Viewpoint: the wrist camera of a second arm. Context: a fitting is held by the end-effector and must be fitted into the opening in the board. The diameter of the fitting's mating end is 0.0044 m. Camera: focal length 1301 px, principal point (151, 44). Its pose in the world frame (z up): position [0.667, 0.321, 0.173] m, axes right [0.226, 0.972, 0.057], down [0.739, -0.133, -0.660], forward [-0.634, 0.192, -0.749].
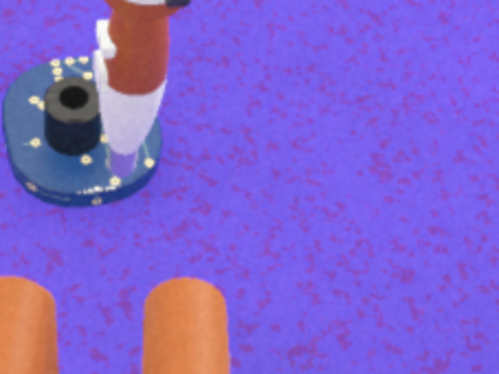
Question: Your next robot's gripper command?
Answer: Shift the fitting 7.6 mm left and 15.2 mm away from the camera. Then guide it straight in.
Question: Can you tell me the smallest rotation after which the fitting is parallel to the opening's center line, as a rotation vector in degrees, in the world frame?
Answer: [1, -2, 0]
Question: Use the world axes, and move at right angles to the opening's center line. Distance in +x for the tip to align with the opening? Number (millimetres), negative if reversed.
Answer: -16.5
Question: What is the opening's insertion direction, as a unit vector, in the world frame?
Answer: [0.00, 0.00, -1.00]
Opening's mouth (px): (73, 97)
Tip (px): (120, 172)
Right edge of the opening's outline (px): (89, 98)
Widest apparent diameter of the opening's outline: 31 px
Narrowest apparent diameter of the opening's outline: 24 px
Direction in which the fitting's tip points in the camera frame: [-0.09, 0.64, 0.77]
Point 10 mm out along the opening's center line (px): (74, 56)
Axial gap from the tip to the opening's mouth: 1.5 mm
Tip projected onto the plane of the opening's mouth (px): (119, 178)
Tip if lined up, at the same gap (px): (74, 91)
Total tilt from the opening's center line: 2 degrees
